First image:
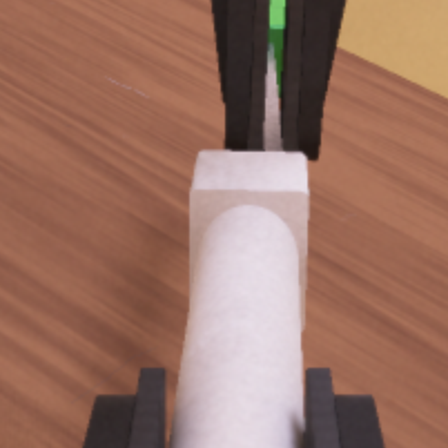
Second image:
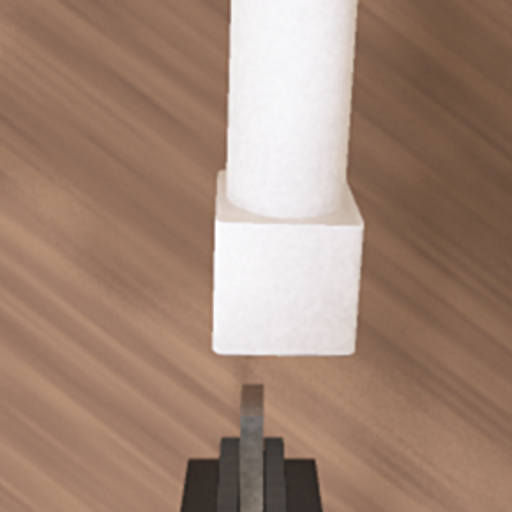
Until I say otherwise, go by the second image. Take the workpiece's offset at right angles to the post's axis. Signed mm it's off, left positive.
-2.8 mm
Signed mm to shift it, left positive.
2.8 mm
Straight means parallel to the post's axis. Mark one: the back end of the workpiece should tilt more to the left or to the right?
left
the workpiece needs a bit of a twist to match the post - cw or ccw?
cw
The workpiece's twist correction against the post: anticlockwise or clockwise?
The twist correction is clockwise.
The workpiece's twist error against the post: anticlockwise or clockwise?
The twist error is anticlockwise.
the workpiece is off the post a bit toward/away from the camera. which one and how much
away, 2.4 mm
